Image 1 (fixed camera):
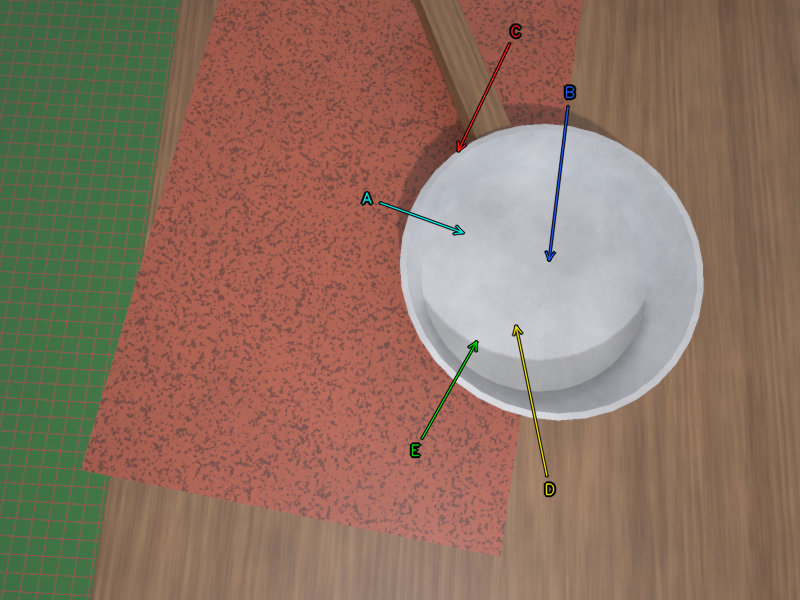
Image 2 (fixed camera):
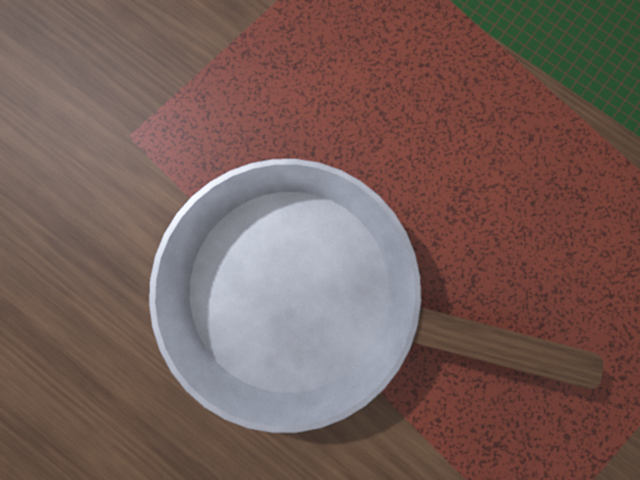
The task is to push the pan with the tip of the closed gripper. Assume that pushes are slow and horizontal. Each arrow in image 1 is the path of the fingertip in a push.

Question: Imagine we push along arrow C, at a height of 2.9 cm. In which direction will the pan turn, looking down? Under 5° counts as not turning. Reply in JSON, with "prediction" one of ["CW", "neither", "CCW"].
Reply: {"prediction": "CCW"}
